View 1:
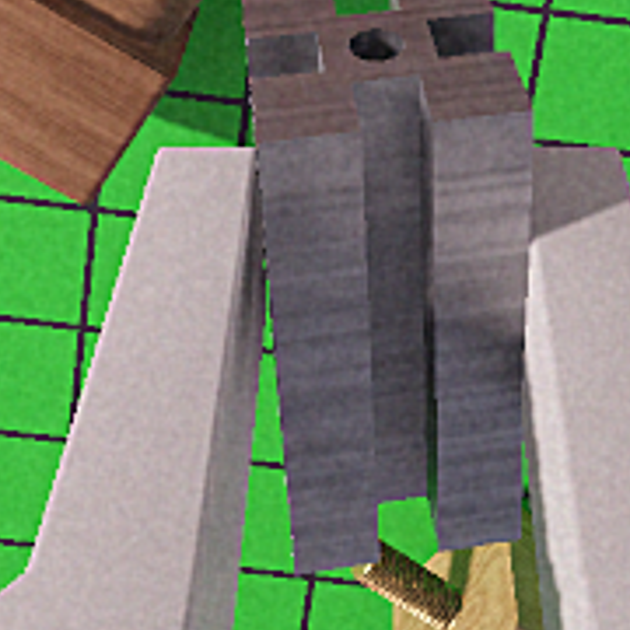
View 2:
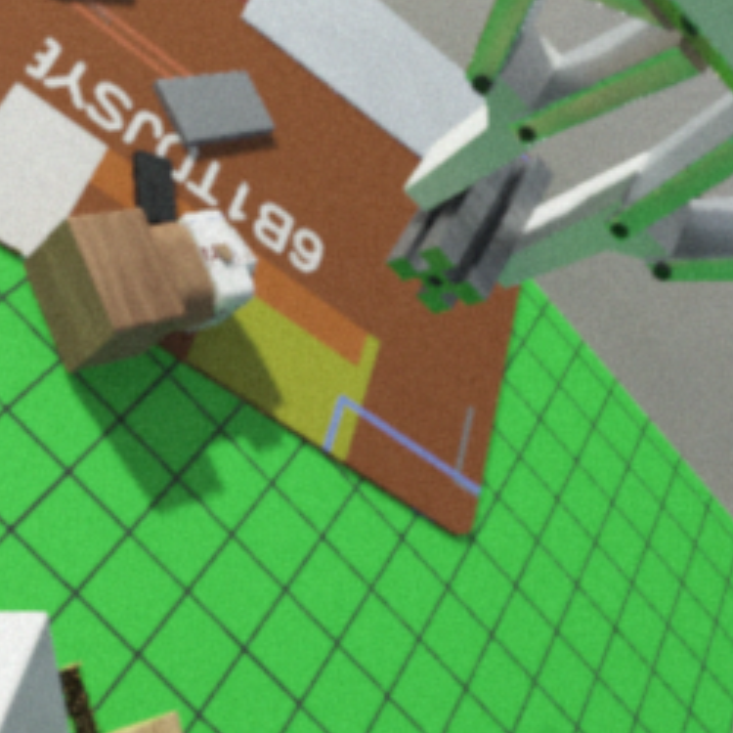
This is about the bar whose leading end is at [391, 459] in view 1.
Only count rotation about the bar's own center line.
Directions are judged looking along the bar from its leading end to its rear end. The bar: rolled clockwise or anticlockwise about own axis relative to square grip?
Clockwise
